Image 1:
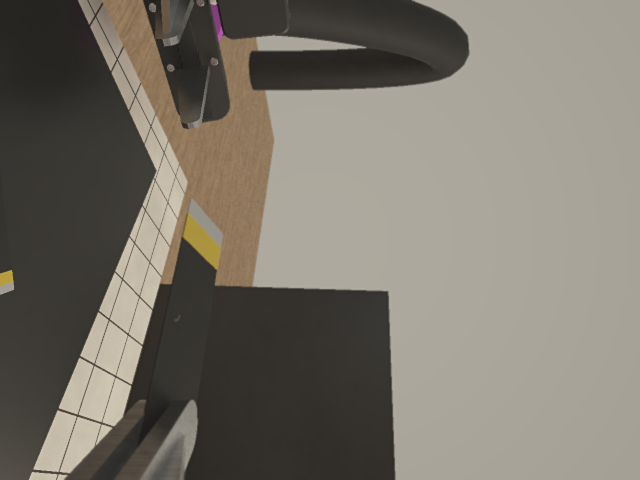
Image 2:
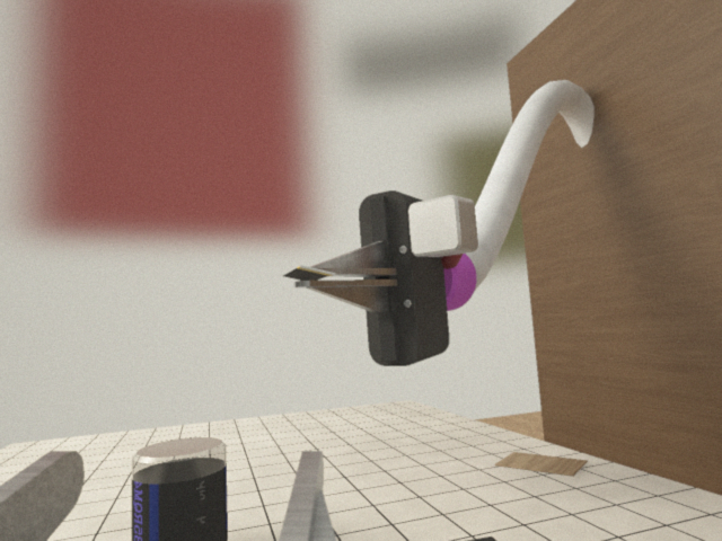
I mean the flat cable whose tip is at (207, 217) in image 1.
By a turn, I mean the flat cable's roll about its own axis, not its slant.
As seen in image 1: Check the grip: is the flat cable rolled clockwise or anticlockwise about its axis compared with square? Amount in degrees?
16 deg anticlockwise

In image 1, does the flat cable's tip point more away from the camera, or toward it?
Away
